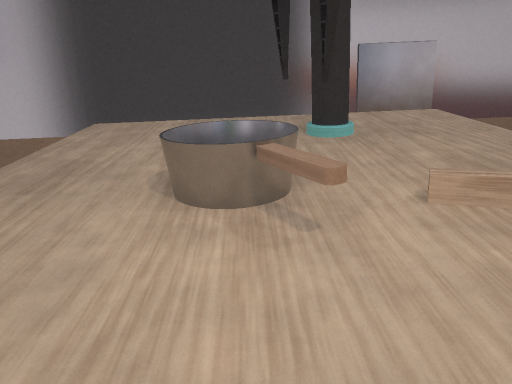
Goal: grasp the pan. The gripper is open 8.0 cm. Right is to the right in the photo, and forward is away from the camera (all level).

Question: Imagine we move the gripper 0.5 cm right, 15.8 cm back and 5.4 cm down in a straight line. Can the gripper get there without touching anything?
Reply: Yes
